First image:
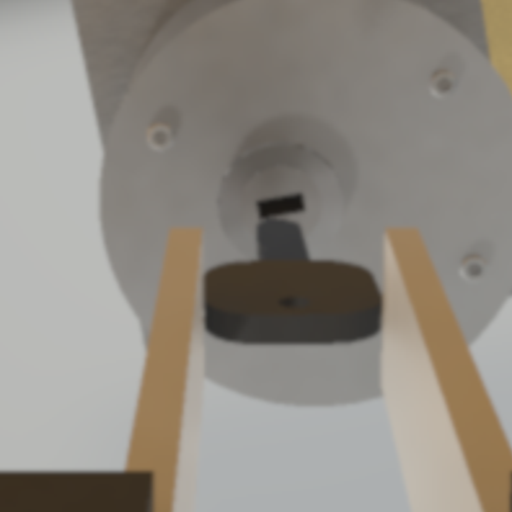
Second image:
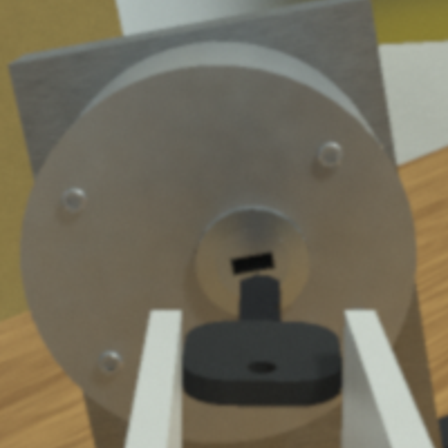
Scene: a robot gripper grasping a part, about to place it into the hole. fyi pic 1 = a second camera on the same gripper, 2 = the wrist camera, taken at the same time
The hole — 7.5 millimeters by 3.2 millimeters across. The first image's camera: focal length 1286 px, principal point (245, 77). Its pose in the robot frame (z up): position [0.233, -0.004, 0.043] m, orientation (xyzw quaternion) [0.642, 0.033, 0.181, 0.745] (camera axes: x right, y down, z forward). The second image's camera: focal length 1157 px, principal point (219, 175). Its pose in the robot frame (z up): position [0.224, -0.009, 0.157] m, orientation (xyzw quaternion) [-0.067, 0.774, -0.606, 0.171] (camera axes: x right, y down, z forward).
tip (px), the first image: (275, 226)
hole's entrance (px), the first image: (280, 206)
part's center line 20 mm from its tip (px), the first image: (283, 266)
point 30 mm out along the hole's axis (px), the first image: (290, 266)
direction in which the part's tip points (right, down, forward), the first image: [-0.03, -0.15, 0.99]
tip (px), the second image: (261, 281)
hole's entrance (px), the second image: (252, 263)
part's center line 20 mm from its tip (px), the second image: (261, 325)
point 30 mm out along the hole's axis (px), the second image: (254, 321)
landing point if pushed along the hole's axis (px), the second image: (260, 262)
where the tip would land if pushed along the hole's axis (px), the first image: (272, 206)
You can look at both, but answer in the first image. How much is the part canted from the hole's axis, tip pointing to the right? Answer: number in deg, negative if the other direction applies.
-1
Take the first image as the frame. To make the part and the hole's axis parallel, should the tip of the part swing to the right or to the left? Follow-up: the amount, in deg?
1° right
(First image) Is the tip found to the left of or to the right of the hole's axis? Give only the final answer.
left
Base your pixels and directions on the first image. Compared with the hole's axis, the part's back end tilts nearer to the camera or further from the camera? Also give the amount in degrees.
1° nearer
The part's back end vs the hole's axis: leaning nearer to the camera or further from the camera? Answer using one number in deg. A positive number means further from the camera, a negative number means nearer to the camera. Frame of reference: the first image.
-1
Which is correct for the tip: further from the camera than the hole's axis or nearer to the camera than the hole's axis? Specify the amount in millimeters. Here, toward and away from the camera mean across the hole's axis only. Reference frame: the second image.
0 mm
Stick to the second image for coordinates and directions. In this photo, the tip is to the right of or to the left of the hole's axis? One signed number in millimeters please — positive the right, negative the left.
1
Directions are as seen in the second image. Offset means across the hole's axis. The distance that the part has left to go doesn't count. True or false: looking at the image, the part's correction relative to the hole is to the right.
False
